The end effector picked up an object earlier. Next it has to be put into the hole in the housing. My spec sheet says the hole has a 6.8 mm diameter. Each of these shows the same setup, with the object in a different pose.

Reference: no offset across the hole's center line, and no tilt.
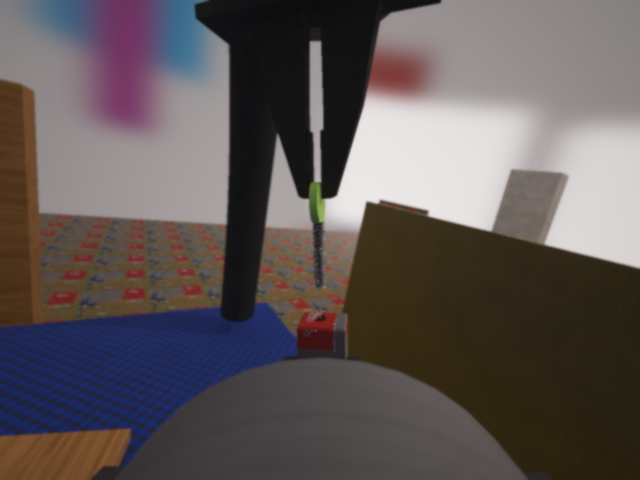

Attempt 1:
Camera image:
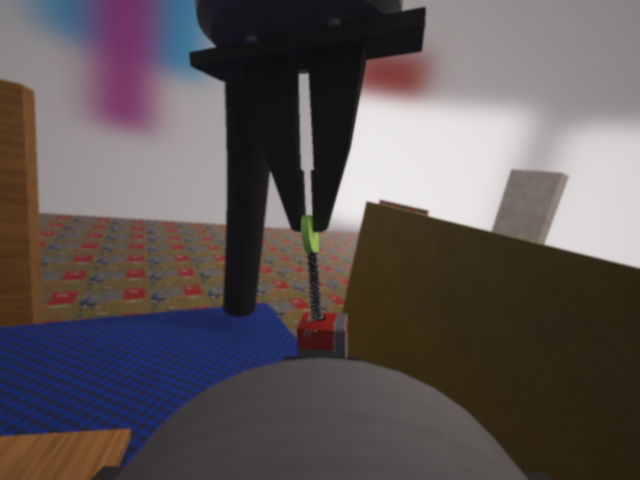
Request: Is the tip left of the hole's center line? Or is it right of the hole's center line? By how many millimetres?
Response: Left, 2 mm
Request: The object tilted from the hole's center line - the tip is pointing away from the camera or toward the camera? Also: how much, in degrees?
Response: Toward, 16 degrees
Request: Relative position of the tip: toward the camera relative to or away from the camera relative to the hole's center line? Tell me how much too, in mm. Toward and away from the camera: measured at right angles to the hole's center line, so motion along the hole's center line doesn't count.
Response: Toward, 4 mm
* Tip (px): (316, 318)
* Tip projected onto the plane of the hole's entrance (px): (317, 322)
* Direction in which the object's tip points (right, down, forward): [0.08, 0.99, -0.10]
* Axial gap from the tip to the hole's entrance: 2 mm

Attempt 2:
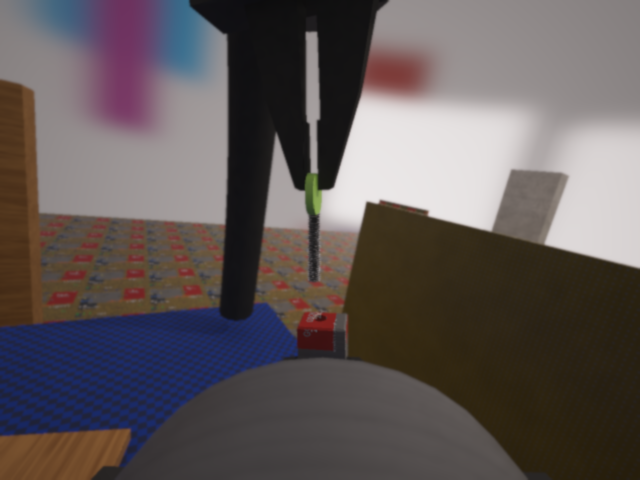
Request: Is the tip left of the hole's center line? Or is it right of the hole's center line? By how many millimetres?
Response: Left, 3 mm
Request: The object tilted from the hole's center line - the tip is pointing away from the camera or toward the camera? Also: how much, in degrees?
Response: Toward, 1 degree
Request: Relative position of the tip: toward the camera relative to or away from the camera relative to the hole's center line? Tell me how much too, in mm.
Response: Toward, 2 mm
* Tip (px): (313, 280)
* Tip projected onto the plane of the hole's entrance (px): (314, 320)
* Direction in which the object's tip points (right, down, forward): [-0.01, 0.99, 0.16]
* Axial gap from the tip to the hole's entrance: 20 mm

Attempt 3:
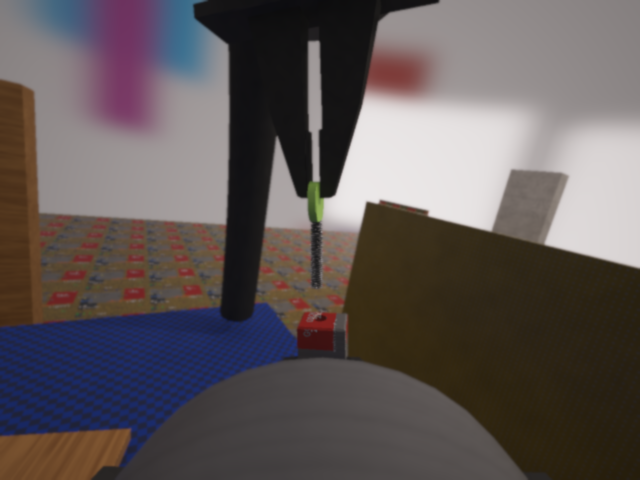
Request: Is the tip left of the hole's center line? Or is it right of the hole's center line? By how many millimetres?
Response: Left, 1 mm
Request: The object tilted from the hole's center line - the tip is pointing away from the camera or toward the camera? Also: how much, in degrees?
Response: Toward, 3 degrees
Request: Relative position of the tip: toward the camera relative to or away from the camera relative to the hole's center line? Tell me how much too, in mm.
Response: Toward, 2 mm
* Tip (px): (316, 287)
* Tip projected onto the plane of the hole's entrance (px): (317, 319)
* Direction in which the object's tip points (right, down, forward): [0.00, 0.99, 0.14]
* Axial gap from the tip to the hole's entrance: 16 mm
